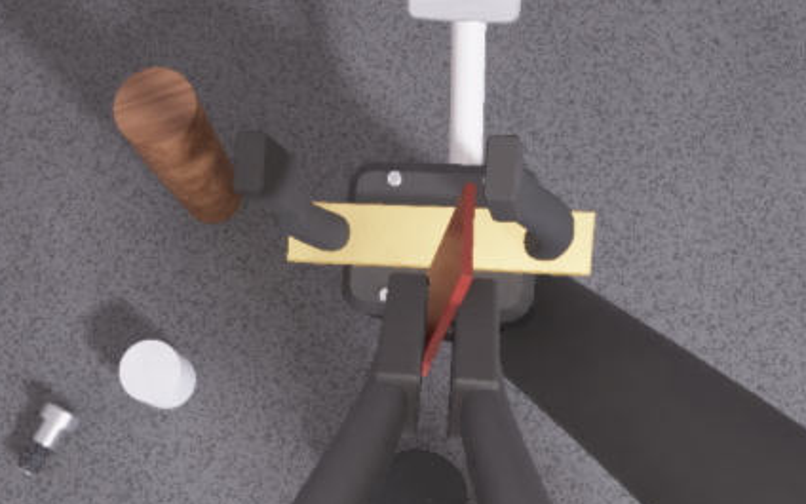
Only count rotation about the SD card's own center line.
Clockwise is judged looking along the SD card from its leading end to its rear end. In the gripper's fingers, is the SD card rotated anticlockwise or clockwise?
anticlockwise
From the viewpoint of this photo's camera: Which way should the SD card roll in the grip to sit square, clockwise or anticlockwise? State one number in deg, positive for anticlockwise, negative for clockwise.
16.9
